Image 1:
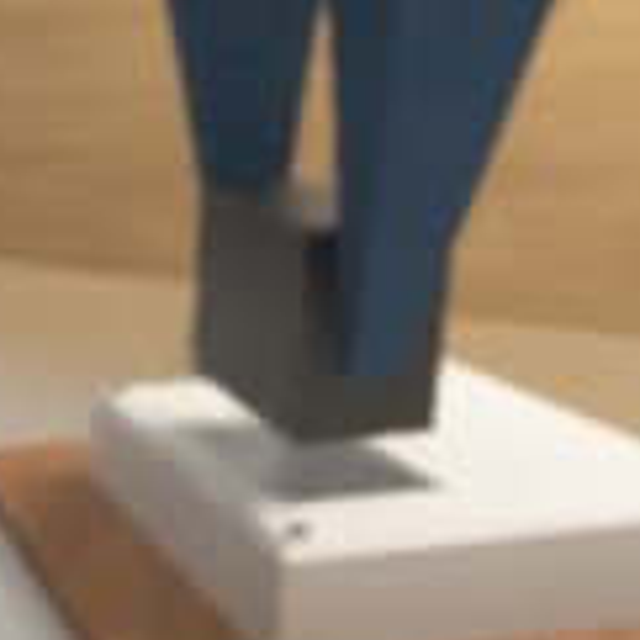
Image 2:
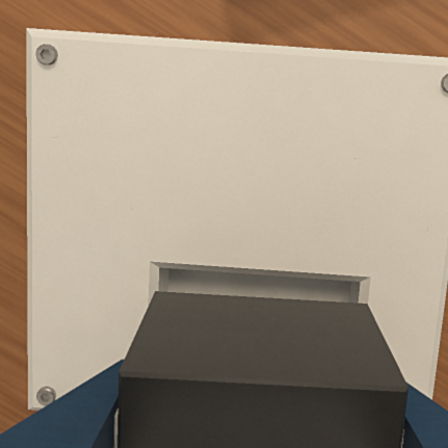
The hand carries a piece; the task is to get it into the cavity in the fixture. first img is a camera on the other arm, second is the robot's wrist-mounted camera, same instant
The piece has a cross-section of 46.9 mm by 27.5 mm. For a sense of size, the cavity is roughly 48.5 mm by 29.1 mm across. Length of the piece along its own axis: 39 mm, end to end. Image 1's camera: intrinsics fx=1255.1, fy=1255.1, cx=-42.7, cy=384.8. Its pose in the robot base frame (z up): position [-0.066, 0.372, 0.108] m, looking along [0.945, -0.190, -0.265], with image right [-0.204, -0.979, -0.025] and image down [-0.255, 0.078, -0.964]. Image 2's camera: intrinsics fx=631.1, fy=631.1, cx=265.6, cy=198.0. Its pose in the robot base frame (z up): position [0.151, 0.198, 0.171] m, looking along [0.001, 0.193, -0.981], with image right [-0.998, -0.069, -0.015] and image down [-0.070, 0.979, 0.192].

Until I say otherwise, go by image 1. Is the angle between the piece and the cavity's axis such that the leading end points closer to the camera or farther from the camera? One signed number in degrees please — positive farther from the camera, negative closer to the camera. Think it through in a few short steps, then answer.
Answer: If it were straight, the piece would be seen about 74° from end-on
It's seen about 72° from end-on
Its back end leans 74 - 72 = 2° closer to the camera, so its leading end points farther from the camera
So: 2

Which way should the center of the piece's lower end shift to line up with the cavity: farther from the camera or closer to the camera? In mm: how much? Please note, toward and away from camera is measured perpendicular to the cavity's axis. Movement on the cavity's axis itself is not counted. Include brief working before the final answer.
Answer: Image 1: leading end at [303, 401], cavity at [299, 452]
Image 2: leading end at [257, 354], cavity at [255, 334]
Let g be the gap along the axis, d the offset away from image 1's camera, and s the offset to the right in image 1
s ≈ 0.3 mm
In image 1 it looks 9.9 mm out along the axis: 0.95 g + 0.31 d = 9.9
In image 2 it looks 0.8 mm across the axis (right is positive): -0.89 d + 0.45 s = 0.8
Solving: g = 10.7 mm, d = -0.7 mm
So: Farther, 0.7 mm

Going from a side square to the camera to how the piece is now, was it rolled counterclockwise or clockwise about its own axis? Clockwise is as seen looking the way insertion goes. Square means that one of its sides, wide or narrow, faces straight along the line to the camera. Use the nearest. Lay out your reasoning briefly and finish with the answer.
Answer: Across its leading end, its midline runs from [240, 406] to [365, 395]
Square to the camera, that would run from [234, 396] to [374, 405]
So it's rolled about 28° counterclockwise
So: Counterclockwise

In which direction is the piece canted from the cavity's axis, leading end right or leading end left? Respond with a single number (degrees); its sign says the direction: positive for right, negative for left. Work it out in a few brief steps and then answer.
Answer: Leading end at [303, 401]
30 mm back along its center line: [313, 249]
If it were straight, that would be at [311, 248]
The difference has a component of 2.6 px right
At about 5.51 px/mm, that's 2.6 / 5.51 = 0.5 mm
Its back end leans asin(0.5 / 30) = 1° that way, so its leading end points left
So: -1
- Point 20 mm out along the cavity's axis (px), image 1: [304, 354]
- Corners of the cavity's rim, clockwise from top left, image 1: [183, 423], [309, 412], [435, 485], [286, 501]
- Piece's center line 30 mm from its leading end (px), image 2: [258, 427]
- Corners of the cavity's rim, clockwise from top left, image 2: [157, 270], [361, 284], [349, 397], [153, 383]
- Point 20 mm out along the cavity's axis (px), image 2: [252, 373]
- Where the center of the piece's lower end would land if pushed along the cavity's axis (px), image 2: [258, 335]
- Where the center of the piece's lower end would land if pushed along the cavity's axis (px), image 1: [301, 453]
